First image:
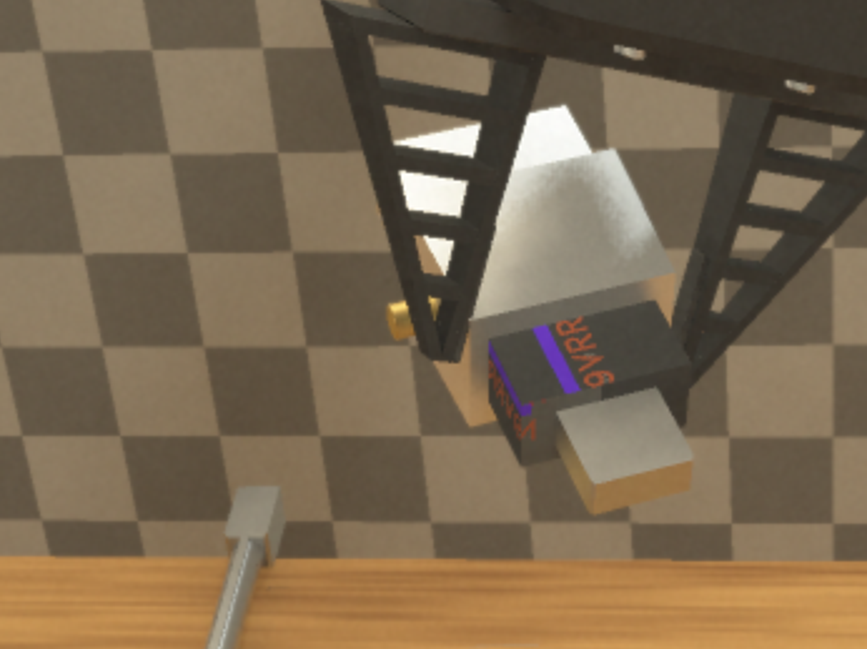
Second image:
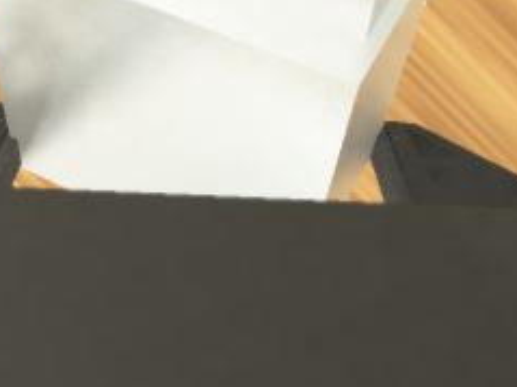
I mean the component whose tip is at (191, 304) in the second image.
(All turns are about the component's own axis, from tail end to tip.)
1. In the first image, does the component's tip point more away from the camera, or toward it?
toward
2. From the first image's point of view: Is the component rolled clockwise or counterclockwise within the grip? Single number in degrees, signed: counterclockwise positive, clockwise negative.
25
